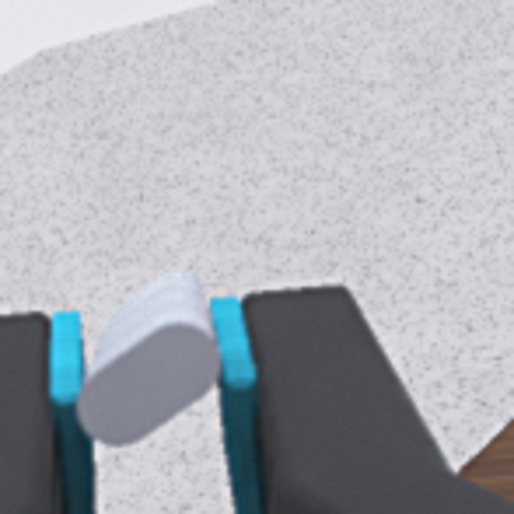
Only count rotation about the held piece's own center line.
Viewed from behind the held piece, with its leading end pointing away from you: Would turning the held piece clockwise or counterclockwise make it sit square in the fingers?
Clockwise
